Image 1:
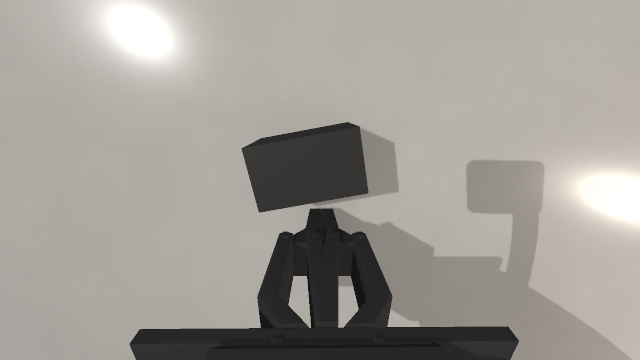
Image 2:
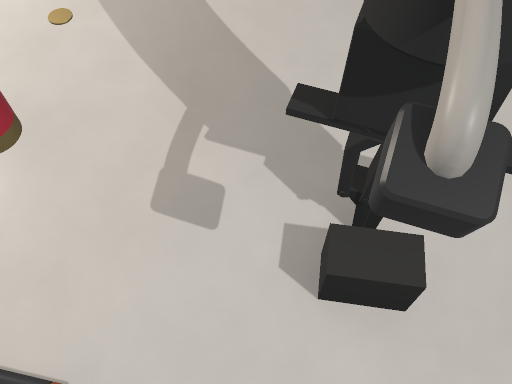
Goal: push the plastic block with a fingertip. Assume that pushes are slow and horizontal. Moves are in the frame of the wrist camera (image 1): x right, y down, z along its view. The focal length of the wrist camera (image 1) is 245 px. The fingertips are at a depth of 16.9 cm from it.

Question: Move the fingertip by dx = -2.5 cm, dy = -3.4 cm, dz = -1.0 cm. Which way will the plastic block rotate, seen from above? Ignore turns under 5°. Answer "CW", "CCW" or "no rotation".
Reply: CW

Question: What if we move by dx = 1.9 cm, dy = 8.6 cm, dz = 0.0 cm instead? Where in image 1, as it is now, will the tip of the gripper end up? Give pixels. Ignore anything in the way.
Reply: (349, 349)

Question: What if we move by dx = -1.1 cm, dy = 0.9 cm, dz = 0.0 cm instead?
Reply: (305, 236)
